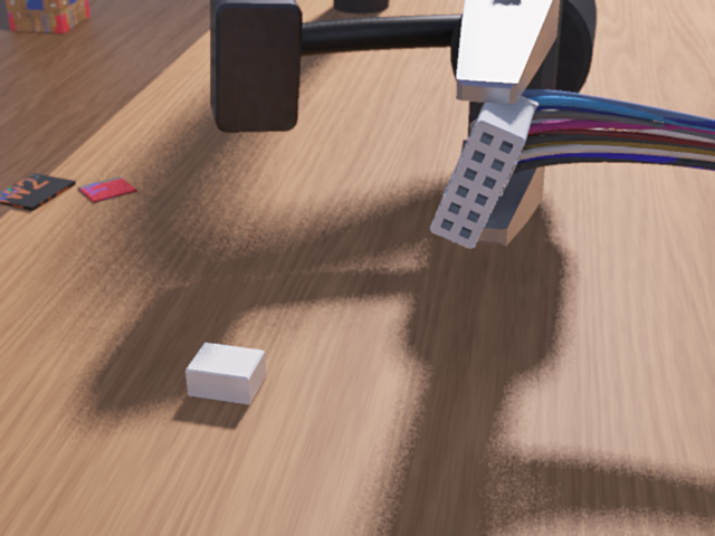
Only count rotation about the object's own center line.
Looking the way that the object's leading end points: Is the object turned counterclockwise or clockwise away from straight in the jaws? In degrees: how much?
counterclockwise, 20°
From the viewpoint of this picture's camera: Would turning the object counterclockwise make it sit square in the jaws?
yes
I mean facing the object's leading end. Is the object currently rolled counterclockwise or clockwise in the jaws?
clockwise
